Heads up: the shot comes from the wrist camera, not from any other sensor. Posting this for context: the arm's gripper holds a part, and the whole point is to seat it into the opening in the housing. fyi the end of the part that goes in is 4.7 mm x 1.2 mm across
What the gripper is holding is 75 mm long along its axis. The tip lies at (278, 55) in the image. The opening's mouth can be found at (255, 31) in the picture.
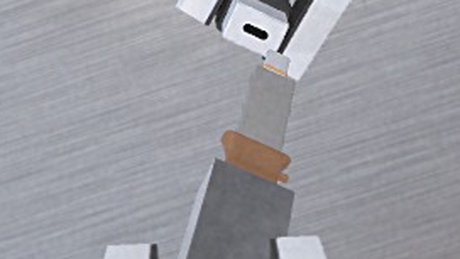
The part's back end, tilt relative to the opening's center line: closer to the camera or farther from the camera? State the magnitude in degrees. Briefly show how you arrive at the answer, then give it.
Tip at (278, 55)
50 mm back along its center line: (235, 234)
If it were straight, that would be at (299, 164)
The difference has a component of 65.9 px farther from the camera
At about 6.25 px/mm, that's 65.9 / 6.25 = 10.5 mm
Its back end leans asin(10.5 / 50) = 12° that way, so its tip points closer to the camera
So: Farther, 12°
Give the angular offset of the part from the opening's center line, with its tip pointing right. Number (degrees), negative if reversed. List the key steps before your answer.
Tip at (278, 55)
50 mm back along its center line: (235, 234)
If it were straight, that would be at (299, 164)
The difference has a component of 75.5 px left
At about 6.97 px/mm, that's 75.5 / 6.97 = 10.8 mm
Its back end leans asin(10.8 / 50) = 12° that way, so its tip points right
So: 12
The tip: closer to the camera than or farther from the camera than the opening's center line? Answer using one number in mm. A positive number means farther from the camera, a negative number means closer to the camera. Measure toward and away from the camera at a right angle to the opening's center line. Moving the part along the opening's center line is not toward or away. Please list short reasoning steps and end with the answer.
Tip at (278, 55), opening at (255, 31)
Gap along the axis ≈ 8.3 mm
Pushed straight in, it lands at (276, 43)
Its miss has a component of 14.6 px farther from the camera
Scale that way ≈ 5.04 px/mm
Offset = 14.6 / 5.04 = 2.9 mm
So: 2.9
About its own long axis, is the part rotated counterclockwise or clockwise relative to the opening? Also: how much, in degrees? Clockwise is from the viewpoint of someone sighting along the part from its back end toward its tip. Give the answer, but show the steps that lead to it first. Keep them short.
Across its tip, its midline runs from (267, 50) to (289, 60)
Matched to the opening, that would run from (267, 50) to (289, 61)
So it's rolled about 1° counterclockwise
So: Counterclockwise, 1°
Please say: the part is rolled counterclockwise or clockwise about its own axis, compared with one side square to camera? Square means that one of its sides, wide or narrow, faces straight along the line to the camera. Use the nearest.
Clockwise
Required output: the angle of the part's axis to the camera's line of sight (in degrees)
32°
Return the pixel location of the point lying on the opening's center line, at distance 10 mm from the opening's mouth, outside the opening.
(257, 46)
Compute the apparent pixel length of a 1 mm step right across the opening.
5.1
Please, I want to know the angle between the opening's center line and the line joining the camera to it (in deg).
16°
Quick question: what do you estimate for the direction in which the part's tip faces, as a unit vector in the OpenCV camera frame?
[0.14, -0.69, 0.71]
